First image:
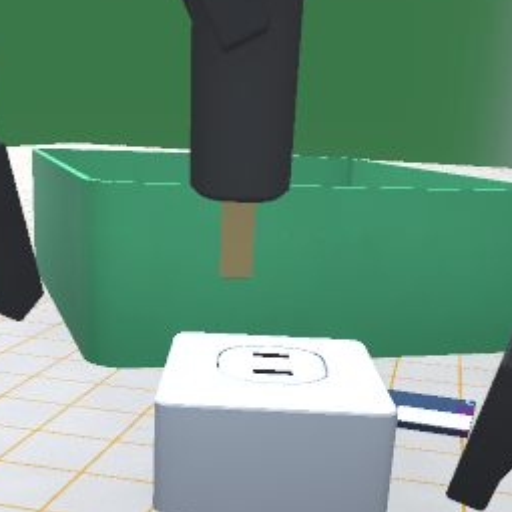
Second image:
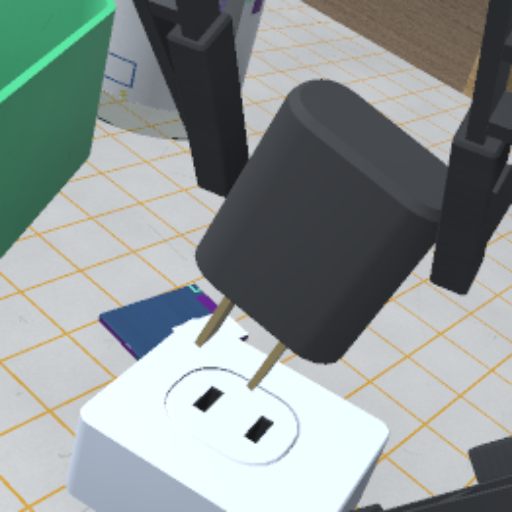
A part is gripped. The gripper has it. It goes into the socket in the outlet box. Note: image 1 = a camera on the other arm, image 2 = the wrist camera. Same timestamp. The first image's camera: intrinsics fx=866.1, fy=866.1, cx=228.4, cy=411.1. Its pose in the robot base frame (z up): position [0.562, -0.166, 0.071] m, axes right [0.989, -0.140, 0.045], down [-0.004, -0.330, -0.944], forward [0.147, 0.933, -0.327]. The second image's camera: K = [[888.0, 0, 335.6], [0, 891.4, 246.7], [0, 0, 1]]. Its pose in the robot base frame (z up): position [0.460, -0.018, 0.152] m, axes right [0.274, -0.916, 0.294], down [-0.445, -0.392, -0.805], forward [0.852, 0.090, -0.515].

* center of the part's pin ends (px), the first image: [235, 264]
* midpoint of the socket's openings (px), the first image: [272, 363]
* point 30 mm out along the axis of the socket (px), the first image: [281, 217]
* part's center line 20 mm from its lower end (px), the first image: [239, 166]
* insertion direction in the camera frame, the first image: [-0.04, 0.94, 0.33]
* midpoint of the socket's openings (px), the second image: [233, 413]
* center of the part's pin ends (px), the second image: [230, 359]
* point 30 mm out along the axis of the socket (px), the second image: [270, 302]
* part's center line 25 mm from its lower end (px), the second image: [291, 273]
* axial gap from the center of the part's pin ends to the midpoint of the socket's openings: 20.2 mm
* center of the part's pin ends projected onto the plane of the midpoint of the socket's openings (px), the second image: [207, 434]
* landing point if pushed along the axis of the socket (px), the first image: [231, 360]

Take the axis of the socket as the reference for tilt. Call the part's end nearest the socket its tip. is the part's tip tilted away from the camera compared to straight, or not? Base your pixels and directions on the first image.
yes

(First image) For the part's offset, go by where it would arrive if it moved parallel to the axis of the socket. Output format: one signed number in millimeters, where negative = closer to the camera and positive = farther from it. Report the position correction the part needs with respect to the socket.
-0.9

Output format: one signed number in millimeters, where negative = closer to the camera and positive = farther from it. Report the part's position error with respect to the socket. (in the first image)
0.9

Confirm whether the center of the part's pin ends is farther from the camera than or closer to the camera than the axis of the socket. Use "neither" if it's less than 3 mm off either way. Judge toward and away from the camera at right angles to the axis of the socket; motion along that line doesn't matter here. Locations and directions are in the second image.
closer

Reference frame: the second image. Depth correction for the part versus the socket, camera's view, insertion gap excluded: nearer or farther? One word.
farther
